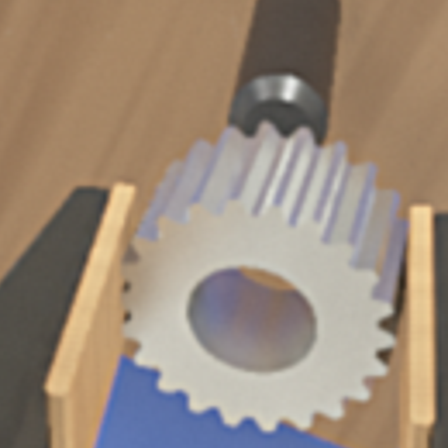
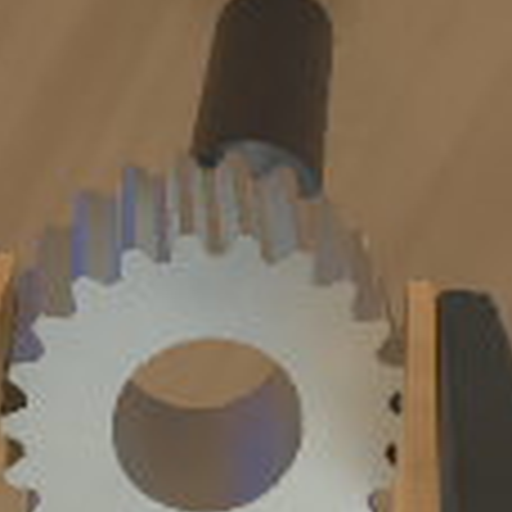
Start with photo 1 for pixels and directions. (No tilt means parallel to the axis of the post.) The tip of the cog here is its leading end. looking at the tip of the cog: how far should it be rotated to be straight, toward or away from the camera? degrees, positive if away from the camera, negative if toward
+5°
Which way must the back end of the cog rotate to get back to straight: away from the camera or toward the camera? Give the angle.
Toward the camera, 5°
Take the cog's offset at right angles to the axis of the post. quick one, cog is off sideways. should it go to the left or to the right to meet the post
to the left
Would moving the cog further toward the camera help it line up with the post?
Yes
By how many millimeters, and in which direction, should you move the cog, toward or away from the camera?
2 mm toward the camera
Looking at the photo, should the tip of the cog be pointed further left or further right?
It should be pointed further left.
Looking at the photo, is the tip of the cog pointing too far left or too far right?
It's pointing too far right.
